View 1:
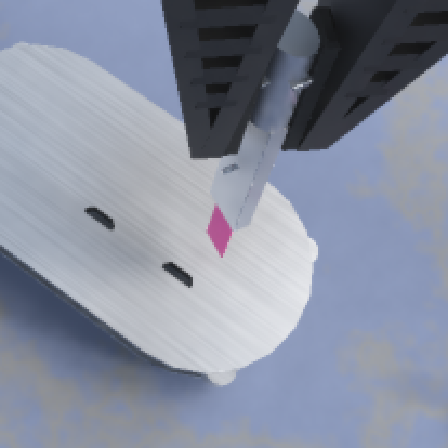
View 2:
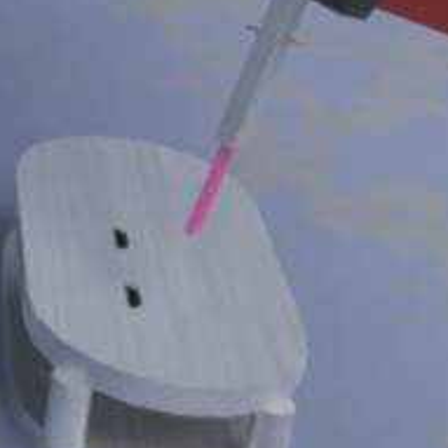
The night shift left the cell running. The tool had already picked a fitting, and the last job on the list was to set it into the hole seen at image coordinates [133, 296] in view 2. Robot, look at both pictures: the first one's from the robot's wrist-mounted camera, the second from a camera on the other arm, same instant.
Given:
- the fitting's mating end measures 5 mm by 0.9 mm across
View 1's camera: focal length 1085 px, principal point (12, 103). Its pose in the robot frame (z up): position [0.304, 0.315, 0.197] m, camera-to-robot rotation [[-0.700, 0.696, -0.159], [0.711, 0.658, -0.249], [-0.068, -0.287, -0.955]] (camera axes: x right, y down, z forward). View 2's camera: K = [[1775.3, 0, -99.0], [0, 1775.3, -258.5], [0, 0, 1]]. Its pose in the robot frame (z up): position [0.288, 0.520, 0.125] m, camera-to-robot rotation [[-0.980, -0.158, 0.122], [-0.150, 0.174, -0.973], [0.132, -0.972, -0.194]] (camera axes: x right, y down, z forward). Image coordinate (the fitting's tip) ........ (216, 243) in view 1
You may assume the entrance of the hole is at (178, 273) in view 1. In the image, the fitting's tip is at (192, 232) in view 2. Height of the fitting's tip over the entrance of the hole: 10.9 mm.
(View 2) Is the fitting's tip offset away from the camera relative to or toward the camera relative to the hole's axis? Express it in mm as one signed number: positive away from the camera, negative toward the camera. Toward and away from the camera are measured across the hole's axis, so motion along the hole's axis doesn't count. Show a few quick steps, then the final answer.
Leading end at (192, 232), hole at (133, 296)
Gap along the axis ≈ 10.9 mm
Pushed straight in, it lands at (178, 311)
Its miss has a component of 4.2 px toward the camera
Scale that way ≈ 3.74 px/mm
Offset = 4.2 / 3.74 = 1.1 mm
Answer: -1.1
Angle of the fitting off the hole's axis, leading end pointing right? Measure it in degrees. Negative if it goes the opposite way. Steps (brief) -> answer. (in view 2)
Leading end at (192, 232)
30 mm back along its center line: (285, 12)
If it were straight, that would be at (232, 5)
The difference has a component of 53.8 px right
At about 8.36 px/mm, that's 53.8 / 8.36 = 6.4 mm
Its upper end leans asin(6.4 / 30) = 12° that way, so its leading end points left
Answer: -12
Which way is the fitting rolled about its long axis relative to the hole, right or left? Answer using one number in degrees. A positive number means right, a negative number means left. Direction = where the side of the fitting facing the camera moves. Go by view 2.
-29
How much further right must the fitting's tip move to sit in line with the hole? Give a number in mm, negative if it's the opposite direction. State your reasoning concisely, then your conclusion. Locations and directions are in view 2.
Leading end at (192, 232), hole at (133, 296)
Gap along the axis ≈ 10.9 mm
Pushed straight in, it lands at (178, 311)
Its miss has a component of 46.9 px right
Scale that way ≈ 8.06 px/mm
Offset = 46.9 / 8.06 = 5.8 mm
Answer: -5.8
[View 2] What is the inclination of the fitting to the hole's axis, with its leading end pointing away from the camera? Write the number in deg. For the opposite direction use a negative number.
-9
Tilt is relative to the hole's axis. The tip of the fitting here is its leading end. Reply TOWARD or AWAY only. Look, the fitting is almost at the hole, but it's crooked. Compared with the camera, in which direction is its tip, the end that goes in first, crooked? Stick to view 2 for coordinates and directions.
TOWARD
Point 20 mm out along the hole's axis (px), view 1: (189, 254)
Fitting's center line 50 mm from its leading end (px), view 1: (281, 64)
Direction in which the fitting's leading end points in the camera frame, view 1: [0.01, 0.53, 0.85]
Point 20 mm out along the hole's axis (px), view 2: (158, 150)
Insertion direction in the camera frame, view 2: [-0.13, 0.97, 0.19]
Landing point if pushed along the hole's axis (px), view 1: (209, 254)
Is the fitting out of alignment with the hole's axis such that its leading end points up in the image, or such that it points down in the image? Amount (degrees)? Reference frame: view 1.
Down, 15°
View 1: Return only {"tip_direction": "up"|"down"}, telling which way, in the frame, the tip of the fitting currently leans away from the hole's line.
{"tip_direction": "down"}
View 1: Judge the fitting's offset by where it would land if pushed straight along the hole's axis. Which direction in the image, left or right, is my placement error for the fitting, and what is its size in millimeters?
Right, 5.1 mm
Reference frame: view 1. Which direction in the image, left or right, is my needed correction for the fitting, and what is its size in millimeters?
Left, 5.1 mm
